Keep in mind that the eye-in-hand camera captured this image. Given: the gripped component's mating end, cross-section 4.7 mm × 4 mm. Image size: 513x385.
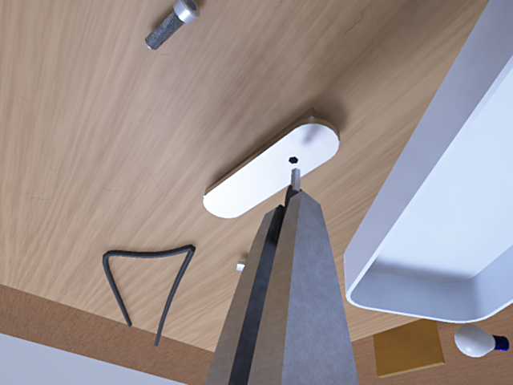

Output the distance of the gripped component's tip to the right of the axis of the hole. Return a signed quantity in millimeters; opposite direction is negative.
1.5
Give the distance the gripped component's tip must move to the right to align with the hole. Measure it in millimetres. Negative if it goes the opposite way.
-1.5
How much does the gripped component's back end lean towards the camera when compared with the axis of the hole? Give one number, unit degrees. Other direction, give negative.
3
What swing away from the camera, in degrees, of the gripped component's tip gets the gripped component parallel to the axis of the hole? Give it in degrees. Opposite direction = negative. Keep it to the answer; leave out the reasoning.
-3
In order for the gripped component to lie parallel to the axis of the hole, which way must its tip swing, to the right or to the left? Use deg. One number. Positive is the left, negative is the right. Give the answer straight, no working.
0
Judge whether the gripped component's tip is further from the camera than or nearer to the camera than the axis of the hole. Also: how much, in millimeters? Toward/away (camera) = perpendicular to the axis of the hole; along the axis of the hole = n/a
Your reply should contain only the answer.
nearer, 4.5 mm
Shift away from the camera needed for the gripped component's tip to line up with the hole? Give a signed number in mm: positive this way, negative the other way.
4.5
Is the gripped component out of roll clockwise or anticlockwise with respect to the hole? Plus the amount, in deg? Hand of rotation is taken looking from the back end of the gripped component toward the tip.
Can't tell exactly from this view: somewhere between 7° clockwise and 27° anticlockwise. A closer look or another angle would help.
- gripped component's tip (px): (296, 171)
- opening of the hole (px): (293, 160)
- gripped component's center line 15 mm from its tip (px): (294, 194)
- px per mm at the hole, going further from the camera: 1.5
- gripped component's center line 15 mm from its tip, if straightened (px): (294, 195)
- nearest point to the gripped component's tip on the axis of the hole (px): (292, 178)
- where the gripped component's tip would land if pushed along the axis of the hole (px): (297, 153)
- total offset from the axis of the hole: 4.8 mm
